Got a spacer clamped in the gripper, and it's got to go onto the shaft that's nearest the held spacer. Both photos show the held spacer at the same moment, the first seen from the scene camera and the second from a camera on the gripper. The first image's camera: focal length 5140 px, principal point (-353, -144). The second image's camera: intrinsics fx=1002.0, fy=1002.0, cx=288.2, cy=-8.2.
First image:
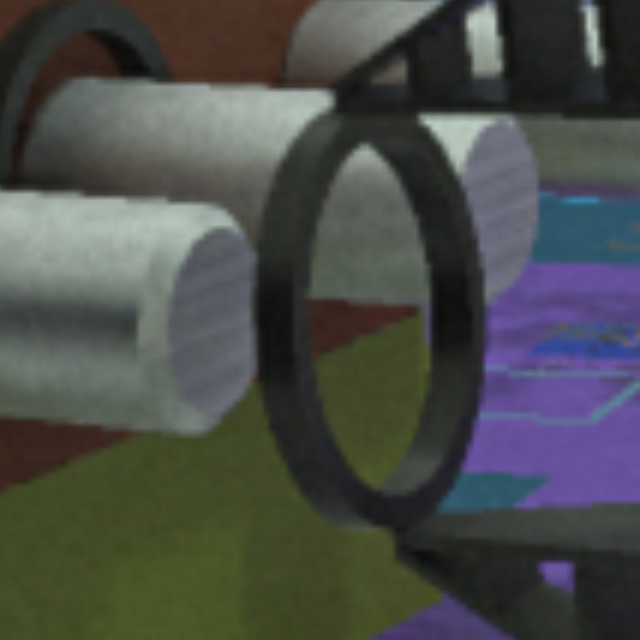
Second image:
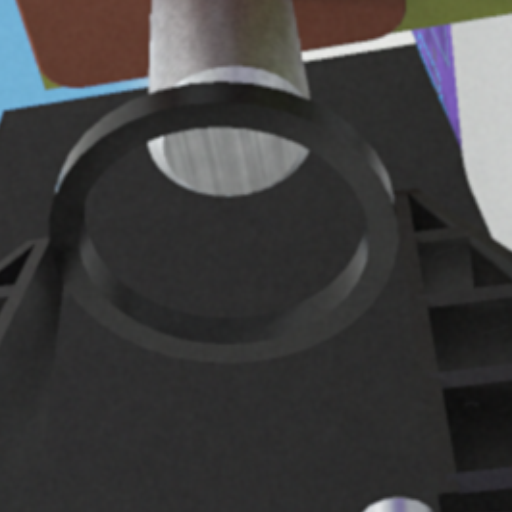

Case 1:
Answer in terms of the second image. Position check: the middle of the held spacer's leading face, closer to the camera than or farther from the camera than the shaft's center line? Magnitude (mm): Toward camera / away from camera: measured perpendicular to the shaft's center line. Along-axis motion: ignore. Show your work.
The second image: leading end at (225, 218), shaft at (232, 144)
The first image: leading end at (352, 316), shaft at (217, 321)
Let g be the gap along the axis, d the offset away from the second image's camera, and s the offset to the right in the second image
s ≈ -1.4 mm
In the second image it looks 8.6 mm out along the axis: 0.65 g + 0.76 d + 0.01 s = 8.6
In the first image it looks 12.4 mm out along the axis: 0.86 g - 0.5 d + 0.07 s = 12.4
Solving: g = 14.1 mm, d = -0.7 mm
So: Closer, 0.7 mm

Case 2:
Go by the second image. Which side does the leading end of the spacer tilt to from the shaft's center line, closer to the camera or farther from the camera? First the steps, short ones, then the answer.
Leading end at (225, 218)
10 mm back along its center line: (221, 282)
If it were straight, that would be at (229, 284)
The difference has a component of 2.6 px closer to the camera
At about 6.37 px/mm, that's 2.6 / 6.37 = 0.4 mm
Its tail end leans asin(0.4 / 10) = 2° that way, so its leading end points farther from the camera
So: Farther

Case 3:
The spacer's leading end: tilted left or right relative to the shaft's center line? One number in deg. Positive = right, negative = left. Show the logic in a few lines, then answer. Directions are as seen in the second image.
Leading end at (225, 218)
10 mm back along its center line: (221, 282)
If it were straight, that would be at (229, 284)
The difference has a component of 7.8 px left
At about 9.22 px/mm, that's 7.8 / 9.22 = 0.8 mm
Its tail end leans asin(0.8 / 10) = 5° that way, so its leading end points right
So: +5

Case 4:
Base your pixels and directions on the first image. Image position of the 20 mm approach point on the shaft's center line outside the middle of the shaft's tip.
(403, 337)

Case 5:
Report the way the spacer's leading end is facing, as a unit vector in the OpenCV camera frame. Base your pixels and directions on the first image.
[-0.82, 0.07, 0.57]

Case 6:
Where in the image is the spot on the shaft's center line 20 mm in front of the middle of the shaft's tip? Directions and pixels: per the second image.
(240, 260)

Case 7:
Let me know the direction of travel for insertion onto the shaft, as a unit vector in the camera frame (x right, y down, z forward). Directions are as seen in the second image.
[-0.10, -0.53, 0.84]

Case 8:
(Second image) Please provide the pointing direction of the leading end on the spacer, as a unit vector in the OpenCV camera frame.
[-0.01, -0.50, 0.87]

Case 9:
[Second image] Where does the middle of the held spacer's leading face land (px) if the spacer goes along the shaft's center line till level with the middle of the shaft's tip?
(221, 140)

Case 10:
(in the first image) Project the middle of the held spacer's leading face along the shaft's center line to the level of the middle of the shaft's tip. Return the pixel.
(221, 305)
